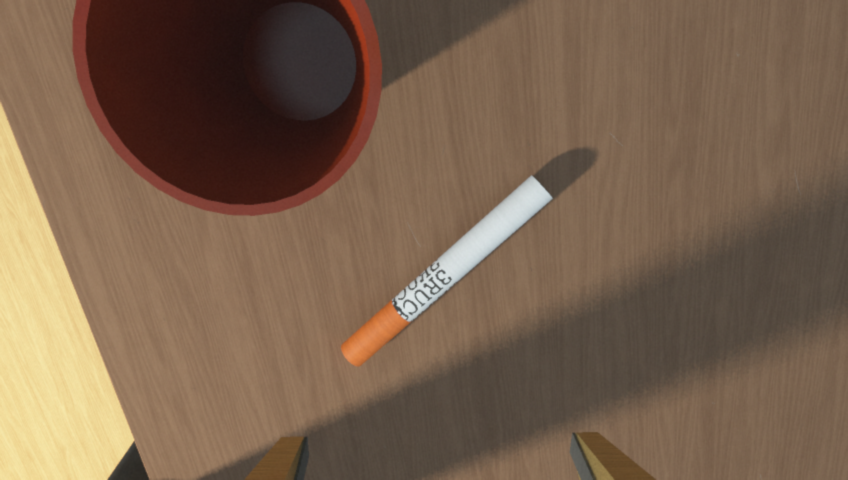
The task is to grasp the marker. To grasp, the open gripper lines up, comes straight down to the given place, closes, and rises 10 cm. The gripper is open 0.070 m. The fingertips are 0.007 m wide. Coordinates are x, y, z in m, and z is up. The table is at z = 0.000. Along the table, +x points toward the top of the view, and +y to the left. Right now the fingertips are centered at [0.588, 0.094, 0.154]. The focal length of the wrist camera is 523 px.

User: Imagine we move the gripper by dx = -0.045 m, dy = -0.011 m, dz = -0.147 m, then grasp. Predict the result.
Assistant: A finger hits the marker on the way in.
